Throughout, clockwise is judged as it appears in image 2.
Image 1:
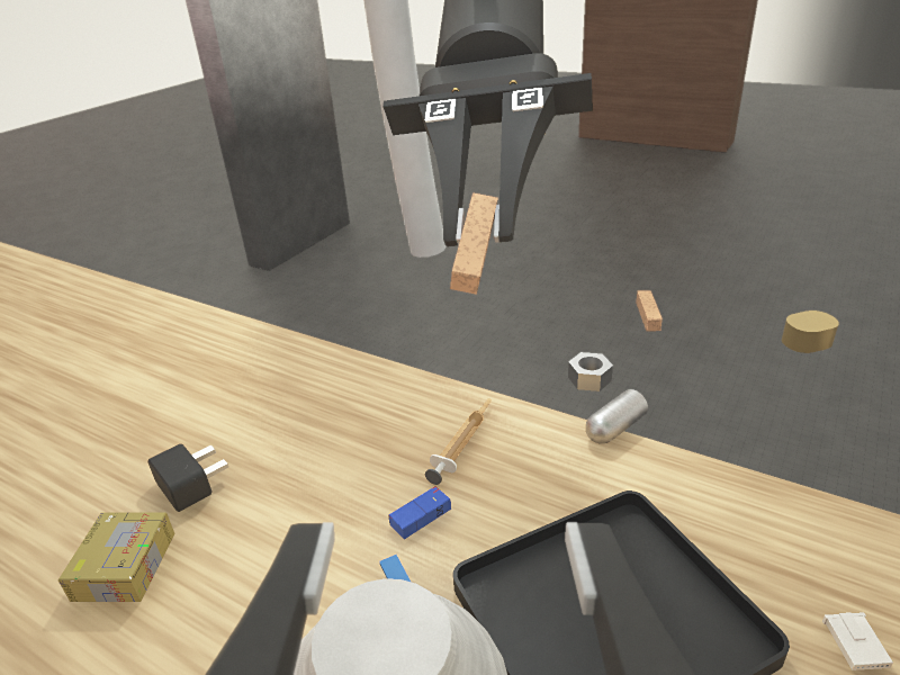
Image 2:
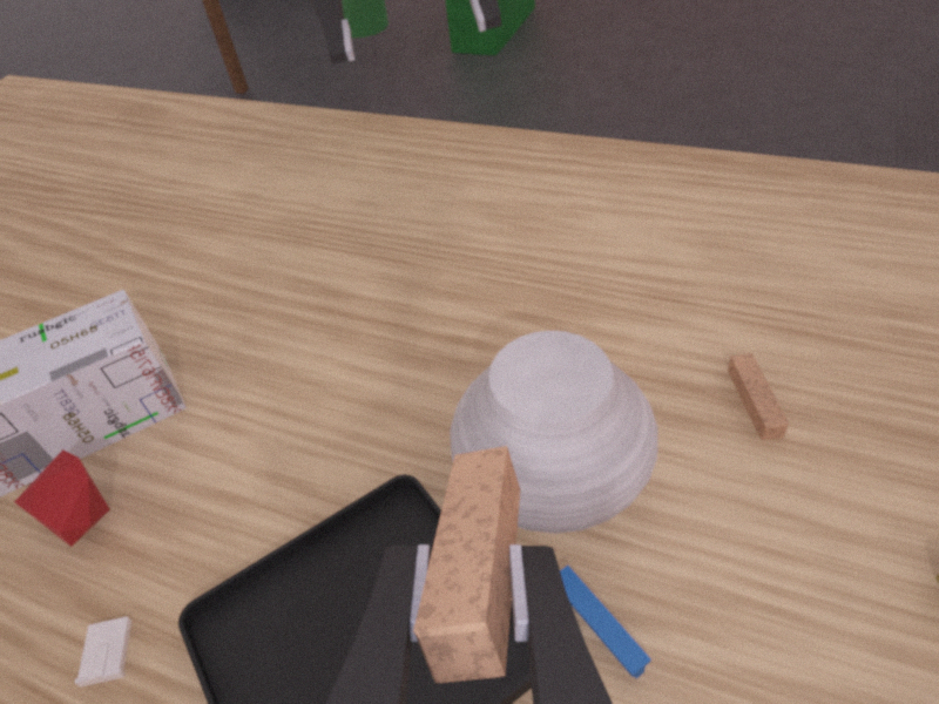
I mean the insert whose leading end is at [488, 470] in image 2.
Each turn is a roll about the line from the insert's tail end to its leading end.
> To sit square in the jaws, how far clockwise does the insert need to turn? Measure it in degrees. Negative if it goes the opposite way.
16.0
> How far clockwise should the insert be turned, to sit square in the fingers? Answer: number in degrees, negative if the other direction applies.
16.0
